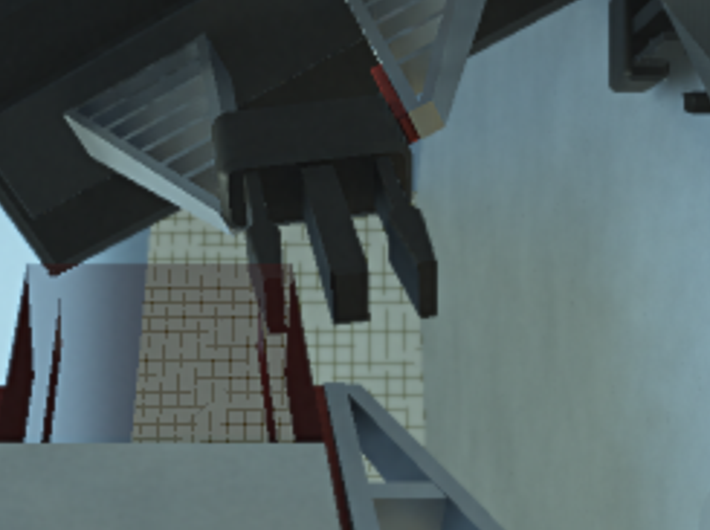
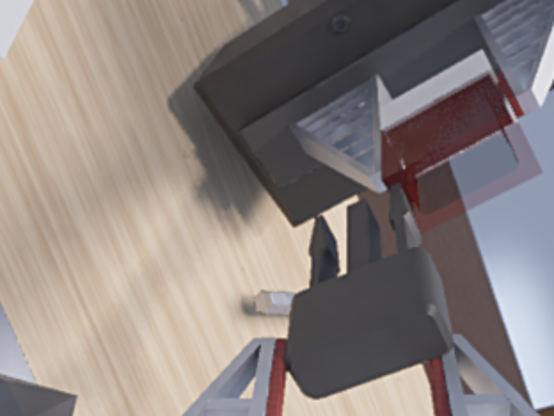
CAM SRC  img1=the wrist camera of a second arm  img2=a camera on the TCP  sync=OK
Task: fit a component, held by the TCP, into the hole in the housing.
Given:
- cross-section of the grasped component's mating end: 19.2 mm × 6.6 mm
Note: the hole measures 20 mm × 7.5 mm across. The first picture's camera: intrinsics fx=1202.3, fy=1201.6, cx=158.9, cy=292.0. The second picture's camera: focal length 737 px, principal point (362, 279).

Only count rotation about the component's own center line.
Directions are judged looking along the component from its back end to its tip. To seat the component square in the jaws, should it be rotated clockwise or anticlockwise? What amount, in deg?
clockwise, 24°
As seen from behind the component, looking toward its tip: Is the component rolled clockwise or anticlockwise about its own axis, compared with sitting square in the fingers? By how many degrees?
anticlockwise, 24°
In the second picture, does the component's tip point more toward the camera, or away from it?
away
